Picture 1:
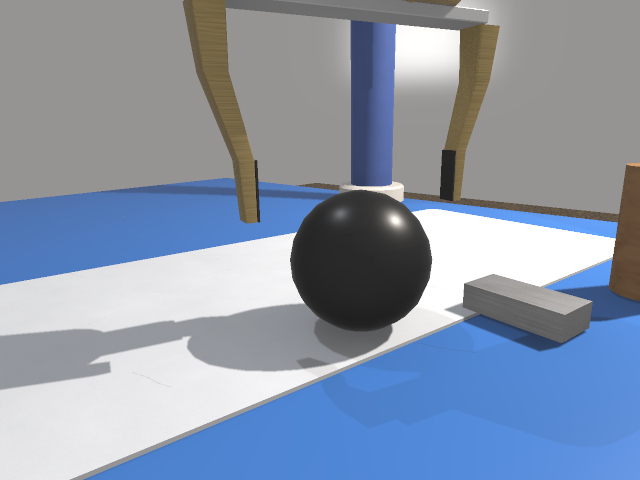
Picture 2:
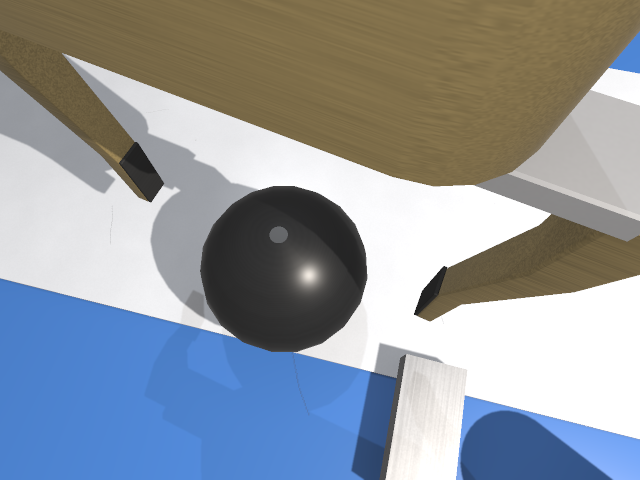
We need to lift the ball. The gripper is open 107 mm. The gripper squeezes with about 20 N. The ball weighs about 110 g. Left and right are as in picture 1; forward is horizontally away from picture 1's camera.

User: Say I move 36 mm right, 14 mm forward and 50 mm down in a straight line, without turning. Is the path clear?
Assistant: No.
